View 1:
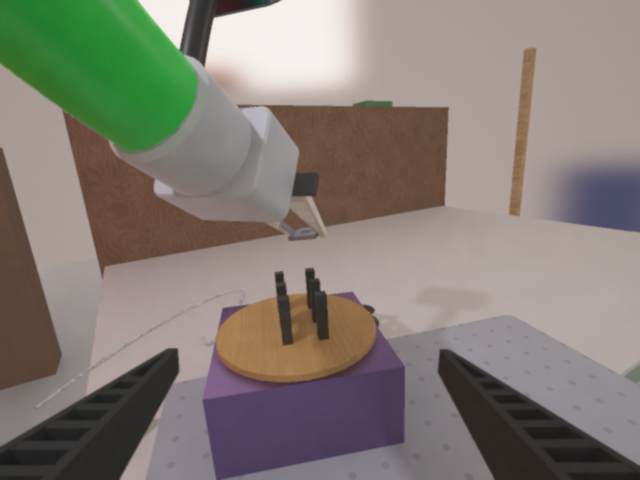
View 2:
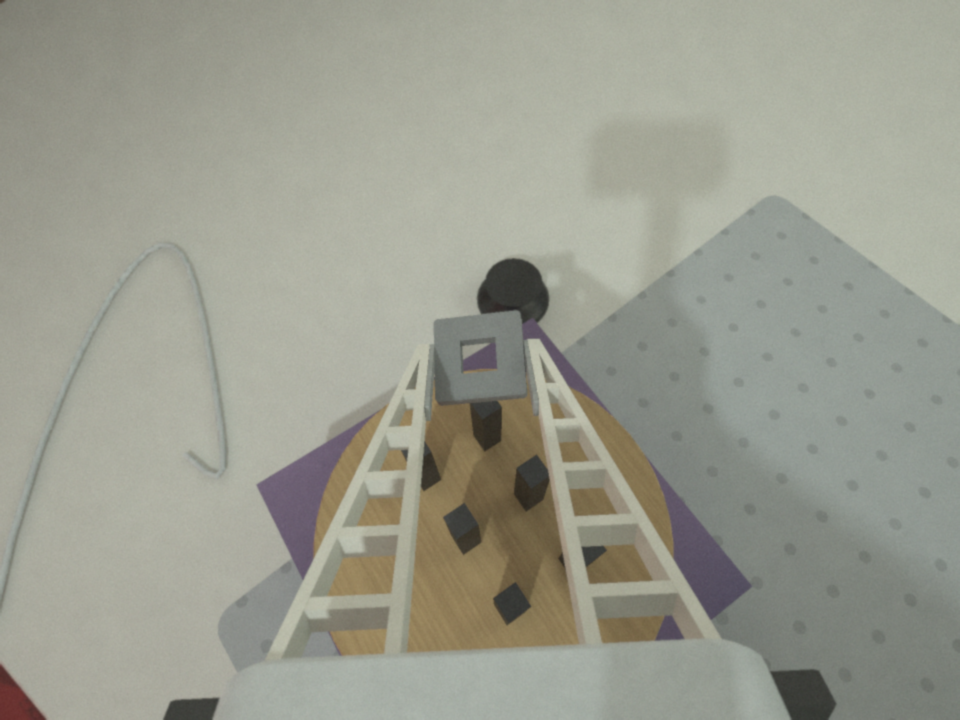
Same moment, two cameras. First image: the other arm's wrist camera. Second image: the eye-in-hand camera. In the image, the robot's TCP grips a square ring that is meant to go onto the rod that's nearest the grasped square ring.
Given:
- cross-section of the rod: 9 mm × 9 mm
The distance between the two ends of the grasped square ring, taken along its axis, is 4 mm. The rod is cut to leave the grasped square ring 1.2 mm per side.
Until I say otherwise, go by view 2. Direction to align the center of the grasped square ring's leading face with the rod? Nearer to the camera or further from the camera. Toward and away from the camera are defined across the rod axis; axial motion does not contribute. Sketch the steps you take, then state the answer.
View 2: bottom at (480, 360), rod at (485, 403)
View 1: bottom at (307, 235), rod at (309, 269)
Let g be the gap along the axis, d the offset away from view 2's camera, and s the offset to the right in view 2
s ≈ -0.9 mm
In view 2 it looks 14.1 mm out along the axis: 0.37 g + 0.93 d + 0.01 s = 14.1
In view 1 it looks 33.4 mm out along the axis: 0.94 g + 0.31 d - 0.13 s = 33.4
Solving: g = 35.0 mm, d = 1.2 mm
Answer: nearer
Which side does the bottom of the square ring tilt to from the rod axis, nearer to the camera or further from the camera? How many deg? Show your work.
Bottom at (480, 360)
10 mm back along its center line: (475, 348)
If it were straight, that would be at (479, 346)
The difference has a component of 1.8 px nearer to the camera
At about 2.89 px/mm, that's 1.8 / 2.89 = 0.6 mm
Its back end leans asin(0.6 / 10) = 3° that way, so its bottom points further from the camera
Answer: 3° further
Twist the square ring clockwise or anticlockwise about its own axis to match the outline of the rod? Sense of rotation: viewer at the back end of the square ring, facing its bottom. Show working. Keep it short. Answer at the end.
Across its bottom, its midline runs from (437, 364) to (524, 355)
Matched to the rod, that would run from (443, 385) to (516, 335)
So it's rolled about 31° clockwise
Answer: anticlockwise
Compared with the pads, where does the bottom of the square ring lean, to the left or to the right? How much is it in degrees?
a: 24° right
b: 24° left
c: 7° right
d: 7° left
c
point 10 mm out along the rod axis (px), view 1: (309, 260)
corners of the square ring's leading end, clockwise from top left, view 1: (288, 241), (299, 232), (325, 230), (315, 239)
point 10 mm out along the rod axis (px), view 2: (485, 393)
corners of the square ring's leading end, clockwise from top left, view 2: (436, 325), (521, 316), (528, 398), (438, 406)
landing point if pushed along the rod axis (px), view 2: (482, 400)
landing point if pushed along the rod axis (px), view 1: (309, 268)
